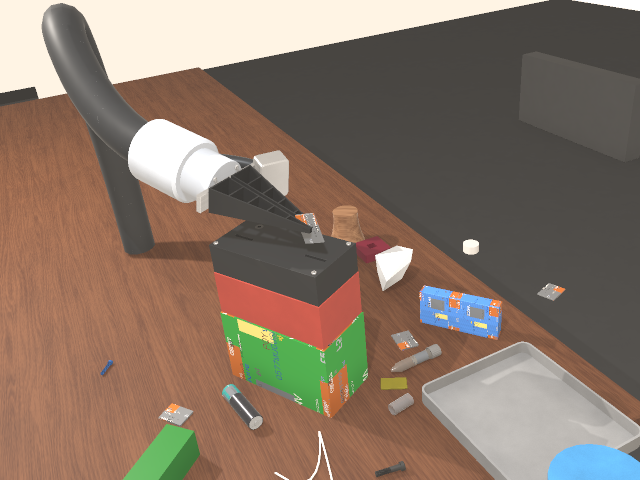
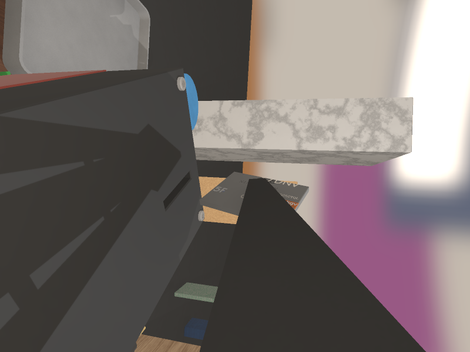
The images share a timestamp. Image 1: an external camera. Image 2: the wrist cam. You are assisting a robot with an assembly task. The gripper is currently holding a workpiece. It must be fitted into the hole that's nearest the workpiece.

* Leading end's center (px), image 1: (315, 242)
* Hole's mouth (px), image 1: (315, 257)
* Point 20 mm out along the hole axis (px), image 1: (313, 240)
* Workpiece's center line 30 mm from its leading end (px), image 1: (304, 216)
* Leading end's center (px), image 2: (218, 186)
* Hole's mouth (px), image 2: (179, 188)
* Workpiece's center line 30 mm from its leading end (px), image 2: (292, 204)
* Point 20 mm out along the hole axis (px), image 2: (226, 191)
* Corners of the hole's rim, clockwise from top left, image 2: (190, 171), (191, 178), (165, 209), (164, 201)
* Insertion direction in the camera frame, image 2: [-0.97, -0.05, 0.22]
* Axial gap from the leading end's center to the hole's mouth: 16.7 mm
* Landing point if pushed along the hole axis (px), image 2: (178, 184)
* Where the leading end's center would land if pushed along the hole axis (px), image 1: (316, 256)
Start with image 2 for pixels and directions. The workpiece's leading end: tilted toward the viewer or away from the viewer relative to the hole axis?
Away
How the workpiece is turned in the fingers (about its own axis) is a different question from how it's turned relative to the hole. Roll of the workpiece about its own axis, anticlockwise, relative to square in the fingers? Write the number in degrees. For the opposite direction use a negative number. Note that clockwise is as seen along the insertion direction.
0
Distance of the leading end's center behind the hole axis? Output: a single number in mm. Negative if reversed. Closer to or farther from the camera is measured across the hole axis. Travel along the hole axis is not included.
-1.0
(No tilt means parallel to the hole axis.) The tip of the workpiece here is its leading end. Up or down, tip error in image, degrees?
Up 9°
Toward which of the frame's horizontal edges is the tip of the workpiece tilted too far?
Toward the top edge
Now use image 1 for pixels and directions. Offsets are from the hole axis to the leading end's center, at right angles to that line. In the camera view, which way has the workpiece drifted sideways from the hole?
To the right
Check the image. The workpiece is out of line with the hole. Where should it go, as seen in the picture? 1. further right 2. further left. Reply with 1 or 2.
2
